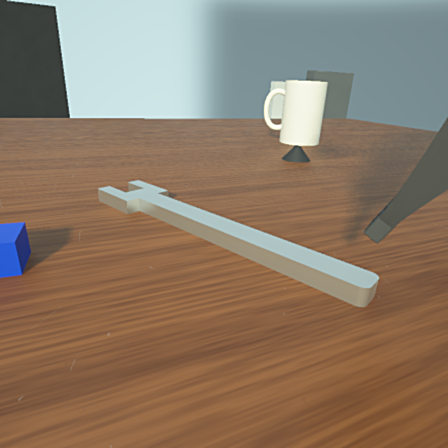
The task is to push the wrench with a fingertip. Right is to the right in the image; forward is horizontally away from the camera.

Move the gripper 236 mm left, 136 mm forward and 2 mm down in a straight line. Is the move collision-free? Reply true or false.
true
